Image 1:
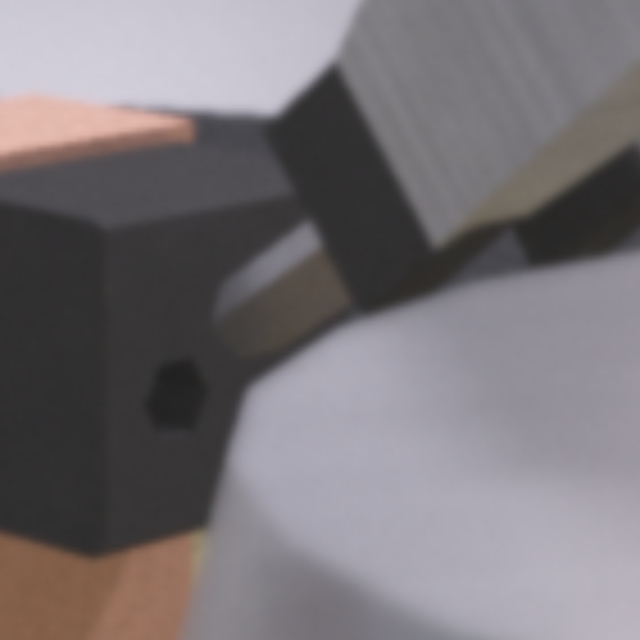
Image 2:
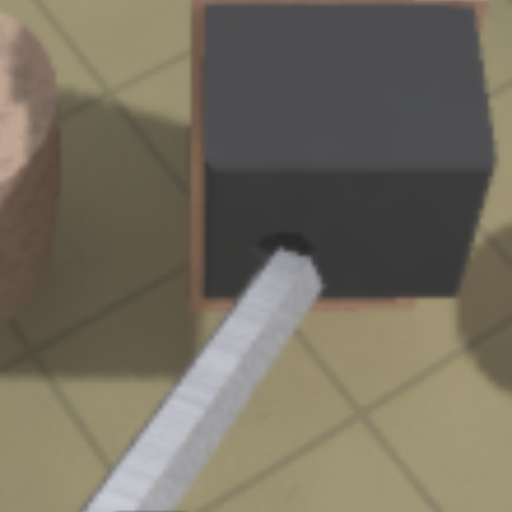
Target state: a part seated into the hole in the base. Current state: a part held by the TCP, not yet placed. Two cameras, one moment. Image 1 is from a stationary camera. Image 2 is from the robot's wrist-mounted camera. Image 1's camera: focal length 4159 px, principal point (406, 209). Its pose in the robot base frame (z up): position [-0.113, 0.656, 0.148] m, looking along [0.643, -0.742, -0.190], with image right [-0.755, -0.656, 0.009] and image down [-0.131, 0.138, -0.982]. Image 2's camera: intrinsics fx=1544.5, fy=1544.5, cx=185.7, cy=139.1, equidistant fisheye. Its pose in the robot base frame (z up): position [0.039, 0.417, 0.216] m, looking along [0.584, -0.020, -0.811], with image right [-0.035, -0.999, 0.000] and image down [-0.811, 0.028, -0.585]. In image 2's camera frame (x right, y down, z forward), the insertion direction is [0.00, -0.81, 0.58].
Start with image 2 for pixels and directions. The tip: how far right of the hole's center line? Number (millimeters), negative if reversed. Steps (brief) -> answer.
Tip at (292, 275), hole at (282, 249)
Gap along the axis ≈ 8.6 mm
Pushed straight in, it lands at (289, 209)
Its miss has a component of 8.5 px right
Scale that way ≈ 8.71 px/mm
Offset = 8.5 / 8.71 = 1.0 mm
Answer: 1.0

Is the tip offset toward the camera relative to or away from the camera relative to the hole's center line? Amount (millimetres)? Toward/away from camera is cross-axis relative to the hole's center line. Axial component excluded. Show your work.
Image 2: tip at (292, 275), hole at (282, 249)
Image 1: tip at (248, 318), hole at (176, 398)
Let g be the gap along the axis, d the offset away from image 2's camera, and s the offset to the right in image 2
s ≈ 1.0 mm
In image 2 it looks 2.9 mm out along the axis: 0.85 g + 0.52 d = 2.9
In image 1 it looks -8.1 mm across the axis (down is positive): 0.92 d - 0.4 s = -8.1
Solving: g = 8.5 mm, d = -8.4 mm
Answer: toward, 8.4 mm

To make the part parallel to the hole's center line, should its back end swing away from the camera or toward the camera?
away

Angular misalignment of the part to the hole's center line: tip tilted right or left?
right
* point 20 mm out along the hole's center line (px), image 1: (342, 438)
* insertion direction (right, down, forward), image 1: [-0.73, -0.14, 0.67]
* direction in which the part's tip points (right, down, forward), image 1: [-0.33, 0.22, 0.92]
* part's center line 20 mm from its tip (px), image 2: (221, 376)
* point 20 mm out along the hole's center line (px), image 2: (288, 402)
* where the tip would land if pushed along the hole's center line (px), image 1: (179, 302)
